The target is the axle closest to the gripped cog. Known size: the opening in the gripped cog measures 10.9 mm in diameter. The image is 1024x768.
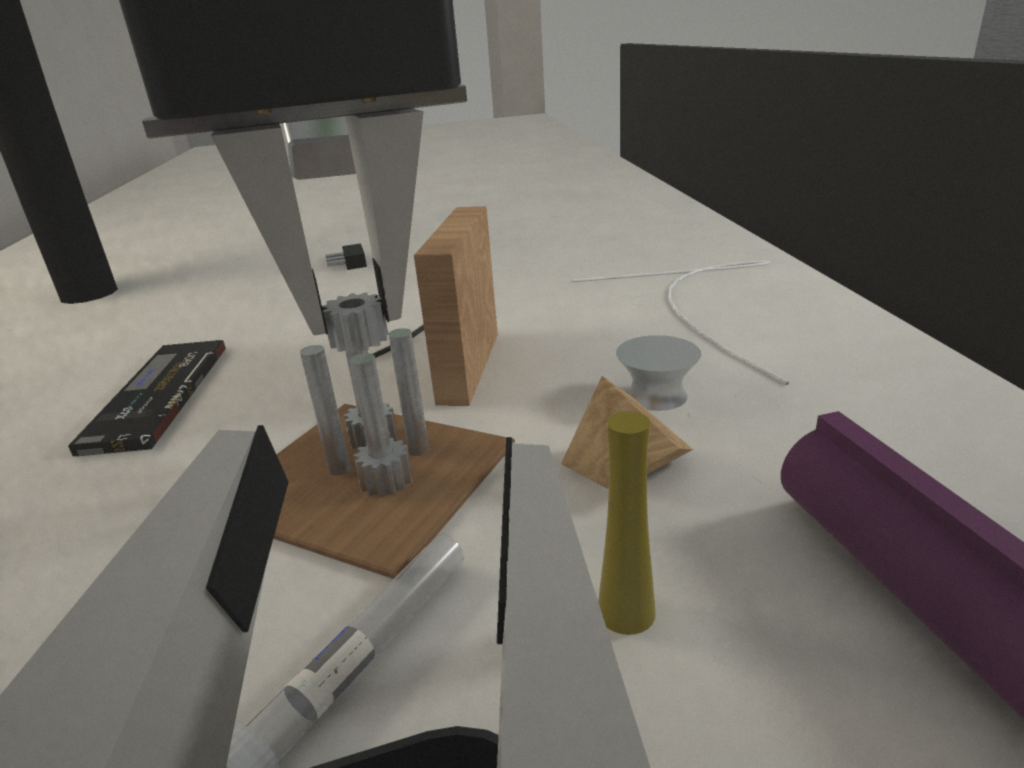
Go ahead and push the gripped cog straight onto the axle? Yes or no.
Yes. It's lined up and straight, so guide it straight on.
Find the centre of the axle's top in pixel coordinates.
(362, 358)
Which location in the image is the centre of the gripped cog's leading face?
(359, 339)
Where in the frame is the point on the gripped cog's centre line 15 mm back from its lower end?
(352, 306)
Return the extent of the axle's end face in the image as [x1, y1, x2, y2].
[349, 353, 374, 363]
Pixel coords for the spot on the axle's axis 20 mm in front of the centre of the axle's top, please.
(353, 314)
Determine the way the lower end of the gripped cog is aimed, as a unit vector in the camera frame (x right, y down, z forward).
[0.07, 0.87, 0.48]
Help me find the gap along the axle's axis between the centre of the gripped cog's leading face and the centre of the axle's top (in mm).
8.5 mm
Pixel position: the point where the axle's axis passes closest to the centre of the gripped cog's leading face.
(358, 339)
